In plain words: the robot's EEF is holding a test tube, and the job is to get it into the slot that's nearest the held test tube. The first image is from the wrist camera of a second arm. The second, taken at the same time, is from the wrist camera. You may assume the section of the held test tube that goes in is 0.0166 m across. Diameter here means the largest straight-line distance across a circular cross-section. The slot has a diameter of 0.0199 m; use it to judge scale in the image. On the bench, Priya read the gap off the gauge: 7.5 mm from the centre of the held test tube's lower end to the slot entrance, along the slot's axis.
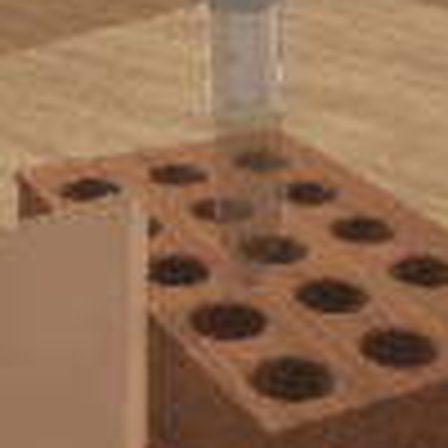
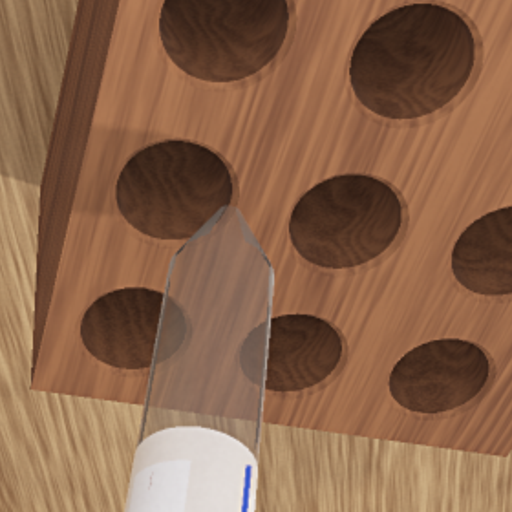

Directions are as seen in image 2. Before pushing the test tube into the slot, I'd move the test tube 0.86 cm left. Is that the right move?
No. Swing the test tube's tail end 11° right and 4° toward the camera, pivoting on its leading end. Then make that move, and push it straight in.
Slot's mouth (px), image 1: (228, 318)
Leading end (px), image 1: (252, 281)
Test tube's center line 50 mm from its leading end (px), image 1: (246, 112)
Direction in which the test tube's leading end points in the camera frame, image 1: [0.06, 0.89, 0.45]
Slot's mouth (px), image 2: (174, 195)
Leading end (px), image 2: (229, 215)
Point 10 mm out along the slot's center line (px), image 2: (178, 229)
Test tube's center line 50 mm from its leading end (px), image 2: (197, 451)
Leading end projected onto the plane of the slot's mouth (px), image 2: (225, 190)
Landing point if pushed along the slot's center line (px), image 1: (250, 307)
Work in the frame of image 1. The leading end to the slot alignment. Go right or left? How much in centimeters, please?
Left, 0.57 cm
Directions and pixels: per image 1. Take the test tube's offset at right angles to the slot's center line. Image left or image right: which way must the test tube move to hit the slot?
Image left
